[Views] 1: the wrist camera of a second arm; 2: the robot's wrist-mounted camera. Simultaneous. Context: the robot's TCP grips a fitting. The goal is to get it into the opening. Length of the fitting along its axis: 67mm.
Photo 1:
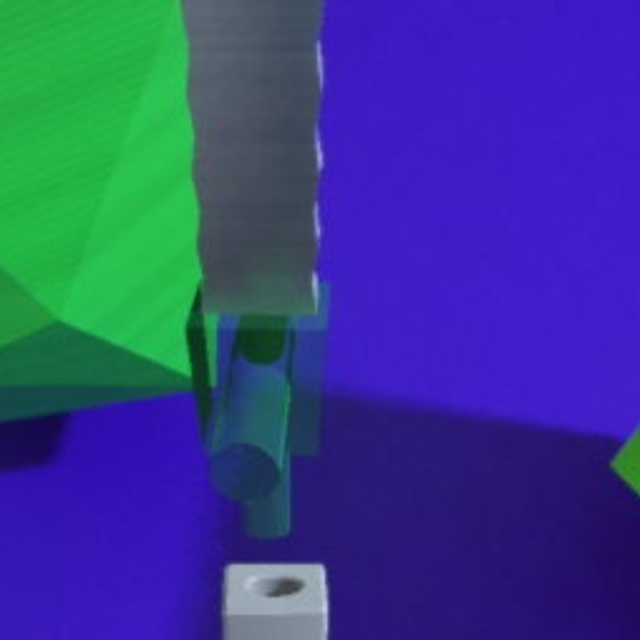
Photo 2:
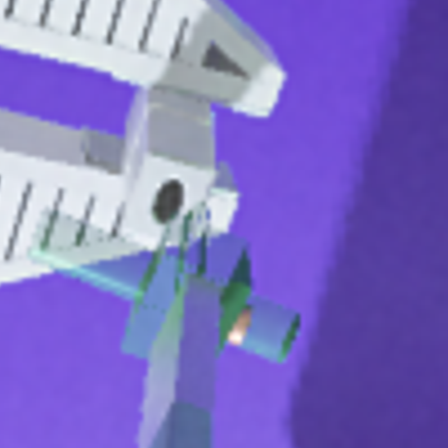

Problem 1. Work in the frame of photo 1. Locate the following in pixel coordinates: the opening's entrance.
[274, 585]
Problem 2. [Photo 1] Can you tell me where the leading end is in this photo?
[265, 530]
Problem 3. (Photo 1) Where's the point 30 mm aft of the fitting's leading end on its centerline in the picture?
[256, 118]
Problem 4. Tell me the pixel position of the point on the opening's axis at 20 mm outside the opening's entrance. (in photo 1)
[271, 348]
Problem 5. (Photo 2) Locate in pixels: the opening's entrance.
[169, 202]
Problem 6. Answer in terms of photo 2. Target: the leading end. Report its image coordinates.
[195, 220]
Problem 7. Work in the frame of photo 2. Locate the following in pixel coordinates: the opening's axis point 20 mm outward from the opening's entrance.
[172, 307]
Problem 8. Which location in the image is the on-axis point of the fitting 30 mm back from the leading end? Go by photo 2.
[178, 391]
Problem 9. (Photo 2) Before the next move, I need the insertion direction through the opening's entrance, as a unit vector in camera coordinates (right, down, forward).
[-0.01, -0.52, 0.85]
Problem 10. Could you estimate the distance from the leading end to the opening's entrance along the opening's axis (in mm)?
3.9 mm
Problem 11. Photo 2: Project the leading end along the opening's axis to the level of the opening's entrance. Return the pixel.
[194, 202]
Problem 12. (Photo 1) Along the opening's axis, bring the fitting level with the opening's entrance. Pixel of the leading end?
[265, 569]
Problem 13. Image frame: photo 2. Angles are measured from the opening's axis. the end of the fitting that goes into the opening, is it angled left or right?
right
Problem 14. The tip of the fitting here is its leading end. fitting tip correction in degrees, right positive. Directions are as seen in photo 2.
-4
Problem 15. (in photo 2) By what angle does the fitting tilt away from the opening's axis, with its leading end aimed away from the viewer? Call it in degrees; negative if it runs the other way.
1
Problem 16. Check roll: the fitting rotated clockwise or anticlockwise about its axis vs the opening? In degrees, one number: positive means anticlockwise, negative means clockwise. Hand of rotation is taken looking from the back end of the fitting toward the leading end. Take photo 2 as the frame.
-5
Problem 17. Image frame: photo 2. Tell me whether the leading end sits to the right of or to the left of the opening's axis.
right
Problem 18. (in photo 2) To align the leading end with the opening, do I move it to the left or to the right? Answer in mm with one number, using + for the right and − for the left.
-2.3
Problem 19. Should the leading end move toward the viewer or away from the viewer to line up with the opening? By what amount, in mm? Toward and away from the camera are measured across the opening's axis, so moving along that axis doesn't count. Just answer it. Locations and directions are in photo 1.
toward, 2.2 mm
